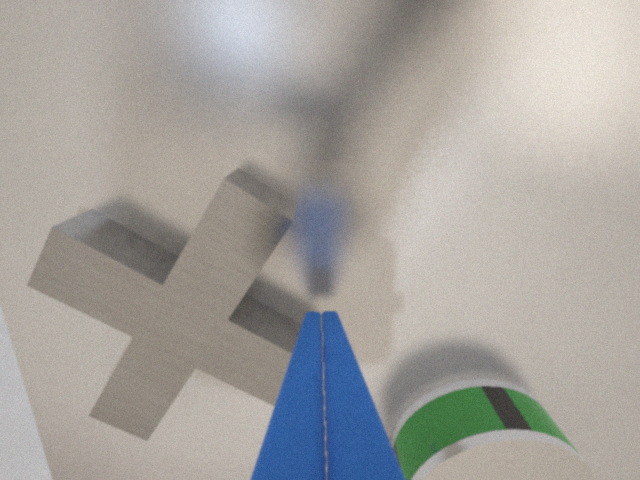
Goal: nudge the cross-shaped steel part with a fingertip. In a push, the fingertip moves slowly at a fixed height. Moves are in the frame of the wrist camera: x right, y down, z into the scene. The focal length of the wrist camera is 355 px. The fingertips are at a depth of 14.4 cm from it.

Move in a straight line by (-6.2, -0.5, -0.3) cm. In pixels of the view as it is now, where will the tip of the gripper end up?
(165, 316)

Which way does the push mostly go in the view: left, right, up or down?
left

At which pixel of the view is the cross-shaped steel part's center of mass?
(190, 312)

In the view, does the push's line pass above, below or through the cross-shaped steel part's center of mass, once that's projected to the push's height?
Through it

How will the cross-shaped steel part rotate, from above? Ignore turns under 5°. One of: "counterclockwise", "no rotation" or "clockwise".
no rotation
